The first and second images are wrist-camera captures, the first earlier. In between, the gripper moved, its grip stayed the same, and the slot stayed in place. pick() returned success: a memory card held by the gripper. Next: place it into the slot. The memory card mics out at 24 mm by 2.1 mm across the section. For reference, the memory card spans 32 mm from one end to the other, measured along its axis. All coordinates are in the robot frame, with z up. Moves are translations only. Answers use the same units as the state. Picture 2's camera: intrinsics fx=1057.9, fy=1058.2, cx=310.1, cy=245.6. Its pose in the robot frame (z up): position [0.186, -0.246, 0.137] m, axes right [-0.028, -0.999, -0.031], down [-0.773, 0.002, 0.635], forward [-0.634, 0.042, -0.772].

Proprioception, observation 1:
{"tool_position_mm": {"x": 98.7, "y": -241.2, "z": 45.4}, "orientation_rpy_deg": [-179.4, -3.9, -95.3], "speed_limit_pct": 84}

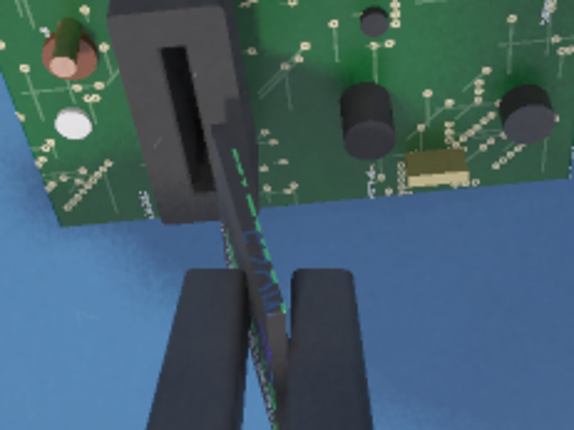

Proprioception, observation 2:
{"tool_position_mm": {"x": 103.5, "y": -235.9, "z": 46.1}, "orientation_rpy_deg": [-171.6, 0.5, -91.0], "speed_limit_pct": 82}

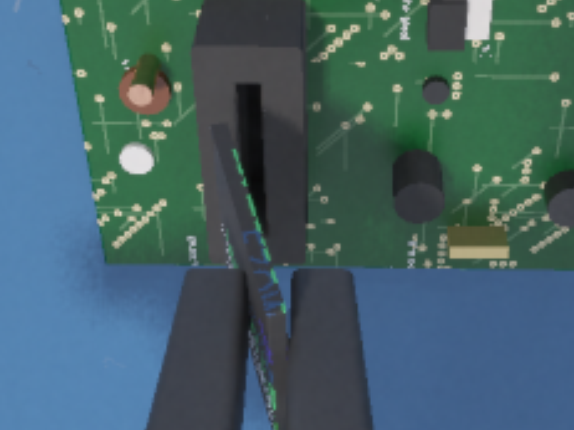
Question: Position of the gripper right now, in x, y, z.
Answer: {"x": 103.5, "y": -235.9, "z": 46.1}

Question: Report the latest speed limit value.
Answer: 82%

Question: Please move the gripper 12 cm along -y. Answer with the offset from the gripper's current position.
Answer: {"x": 0.0, "y": -120.0, "z": 0.0}
